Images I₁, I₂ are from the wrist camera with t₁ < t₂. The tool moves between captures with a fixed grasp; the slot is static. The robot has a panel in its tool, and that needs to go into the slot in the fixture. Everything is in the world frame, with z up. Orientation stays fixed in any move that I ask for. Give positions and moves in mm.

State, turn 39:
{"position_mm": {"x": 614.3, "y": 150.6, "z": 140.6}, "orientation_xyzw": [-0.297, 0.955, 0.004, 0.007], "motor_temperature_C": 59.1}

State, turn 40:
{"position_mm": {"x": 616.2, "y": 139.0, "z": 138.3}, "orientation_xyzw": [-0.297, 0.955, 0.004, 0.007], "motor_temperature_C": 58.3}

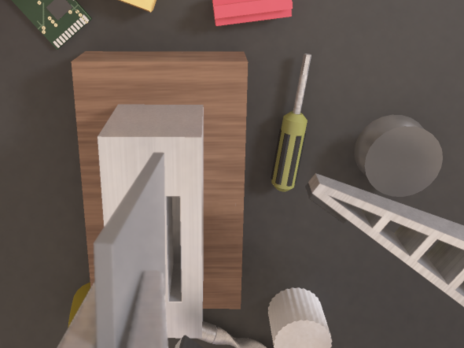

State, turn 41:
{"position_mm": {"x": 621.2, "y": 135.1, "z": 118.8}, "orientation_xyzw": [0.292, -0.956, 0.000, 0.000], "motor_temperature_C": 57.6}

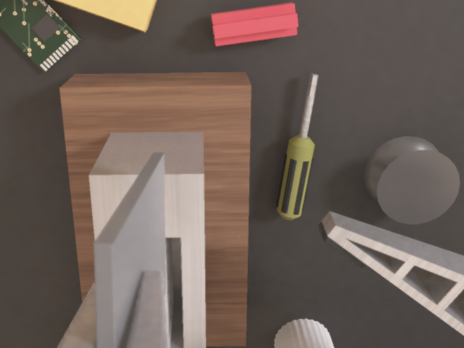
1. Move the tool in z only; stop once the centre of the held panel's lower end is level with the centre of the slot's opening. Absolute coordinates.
{"x": 621.2, "y": 135.1, "z": 107.2}
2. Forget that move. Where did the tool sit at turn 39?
{"x": 614.3, "y": 150.6, "z": 140.6}
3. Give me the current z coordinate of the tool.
118.8
